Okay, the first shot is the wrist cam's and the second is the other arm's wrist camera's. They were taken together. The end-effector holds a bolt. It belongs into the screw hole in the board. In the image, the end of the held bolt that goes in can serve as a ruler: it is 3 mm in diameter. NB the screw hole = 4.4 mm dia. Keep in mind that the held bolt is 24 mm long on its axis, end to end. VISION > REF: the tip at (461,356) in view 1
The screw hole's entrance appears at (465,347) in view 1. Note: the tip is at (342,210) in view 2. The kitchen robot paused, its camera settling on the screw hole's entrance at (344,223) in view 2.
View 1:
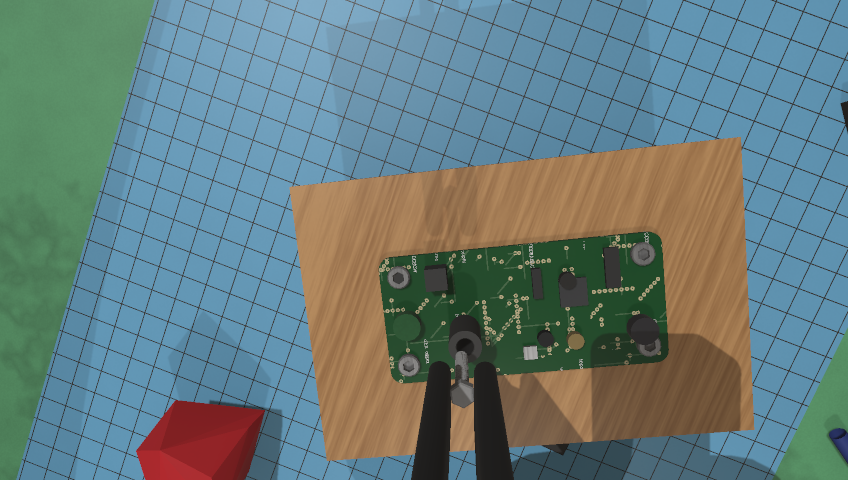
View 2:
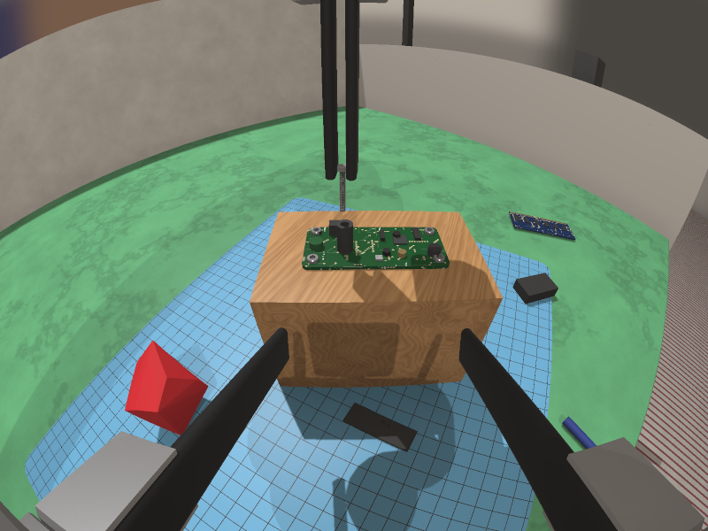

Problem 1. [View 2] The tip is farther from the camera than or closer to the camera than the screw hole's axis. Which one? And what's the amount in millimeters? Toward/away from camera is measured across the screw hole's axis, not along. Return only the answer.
farther, 0.1 mm
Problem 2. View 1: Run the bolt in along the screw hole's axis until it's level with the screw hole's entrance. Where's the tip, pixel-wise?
(461,347)
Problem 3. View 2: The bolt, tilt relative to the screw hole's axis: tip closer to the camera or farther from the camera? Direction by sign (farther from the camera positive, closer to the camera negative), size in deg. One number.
+0.1
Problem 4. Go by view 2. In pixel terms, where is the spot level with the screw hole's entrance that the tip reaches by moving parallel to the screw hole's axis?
(342,223)
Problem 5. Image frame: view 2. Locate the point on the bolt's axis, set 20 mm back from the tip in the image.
(342,173)
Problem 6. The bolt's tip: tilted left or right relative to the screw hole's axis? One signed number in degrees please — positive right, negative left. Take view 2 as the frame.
-0.6
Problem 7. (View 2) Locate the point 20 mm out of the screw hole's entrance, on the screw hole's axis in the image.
(344,188)
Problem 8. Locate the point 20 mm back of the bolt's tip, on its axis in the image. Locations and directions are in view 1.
(462,388)
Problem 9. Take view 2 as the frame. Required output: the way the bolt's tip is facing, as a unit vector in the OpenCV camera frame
[-0.02, 0.76, 0.65]
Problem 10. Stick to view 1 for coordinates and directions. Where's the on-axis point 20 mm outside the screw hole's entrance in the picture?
(465,375)
